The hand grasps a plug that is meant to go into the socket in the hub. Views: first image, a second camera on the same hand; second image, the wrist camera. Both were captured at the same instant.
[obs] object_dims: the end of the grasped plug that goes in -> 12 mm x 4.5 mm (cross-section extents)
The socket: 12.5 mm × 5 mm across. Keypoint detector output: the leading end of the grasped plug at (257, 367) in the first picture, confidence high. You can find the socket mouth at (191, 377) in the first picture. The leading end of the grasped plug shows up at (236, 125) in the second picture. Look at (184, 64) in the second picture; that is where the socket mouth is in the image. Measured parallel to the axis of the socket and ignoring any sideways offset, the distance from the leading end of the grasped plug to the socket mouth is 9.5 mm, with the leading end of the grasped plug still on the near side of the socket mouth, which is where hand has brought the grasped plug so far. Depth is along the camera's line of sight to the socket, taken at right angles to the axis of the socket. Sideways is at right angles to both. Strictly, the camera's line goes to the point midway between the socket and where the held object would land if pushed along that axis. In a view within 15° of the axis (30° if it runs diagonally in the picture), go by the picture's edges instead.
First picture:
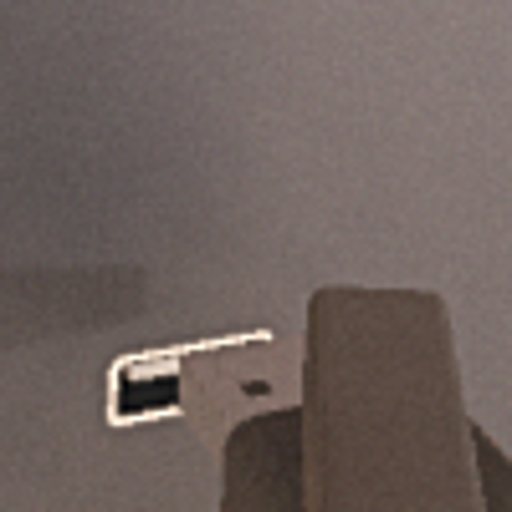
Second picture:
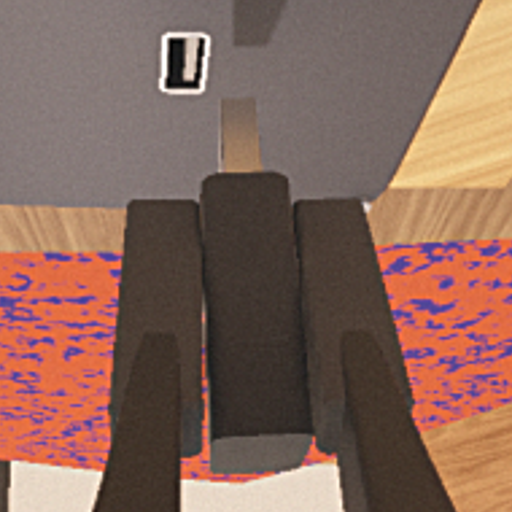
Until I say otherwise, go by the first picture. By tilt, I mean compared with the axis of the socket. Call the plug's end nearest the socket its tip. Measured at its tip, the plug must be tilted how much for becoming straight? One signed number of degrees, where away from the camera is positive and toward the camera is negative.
-3.7°

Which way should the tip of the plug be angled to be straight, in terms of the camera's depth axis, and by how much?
Toward the camera, 3.7°

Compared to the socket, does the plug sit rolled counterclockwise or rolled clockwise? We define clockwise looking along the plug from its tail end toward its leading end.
counterclockwise

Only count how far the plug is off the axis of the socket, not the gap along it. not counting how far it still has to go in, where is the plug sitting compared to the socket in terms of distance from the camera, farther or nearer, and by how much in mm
nearer, 5 mm

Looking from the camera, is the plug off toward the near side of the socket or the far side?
Near side

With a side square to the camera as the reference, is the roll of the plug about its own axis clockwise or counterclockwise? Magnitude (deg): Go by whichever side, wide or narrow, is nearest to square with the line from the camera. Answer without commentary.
clockwise, 34.0 deg

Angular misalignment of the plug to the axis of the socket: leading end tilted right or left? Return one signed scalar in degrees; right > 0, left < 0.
2.8
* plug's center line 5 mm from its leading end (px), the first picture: (286, 404)
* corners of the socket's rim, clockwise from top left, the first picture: (118, 363), (267, 336), (260, 390), (114, 419)
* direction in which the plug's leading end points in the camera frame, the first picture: [-0.39, -0.45, 0.80]
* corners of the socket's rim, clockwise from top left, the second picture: (167, 35), (206, 36), (200, 90), (164, 89)
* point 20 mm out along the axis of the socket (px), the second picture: (185, 197)
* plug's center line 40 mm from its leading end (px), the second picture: (257, 426)
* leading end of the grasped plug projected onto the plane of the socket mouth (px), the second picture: (233, 65)
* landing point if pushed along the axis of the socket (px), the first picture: (198, 303)

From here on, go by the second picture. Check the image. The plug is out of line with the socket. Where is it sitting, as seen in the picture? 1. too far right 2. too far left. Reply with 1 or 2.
1

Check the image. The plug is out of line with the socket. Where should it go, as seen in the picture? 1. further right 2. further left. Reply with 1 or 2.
2

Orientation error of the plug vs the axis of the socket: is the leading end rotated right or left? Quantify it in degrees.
left, 1.5 deg

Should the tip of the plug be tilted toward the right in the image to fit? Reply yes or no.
yes
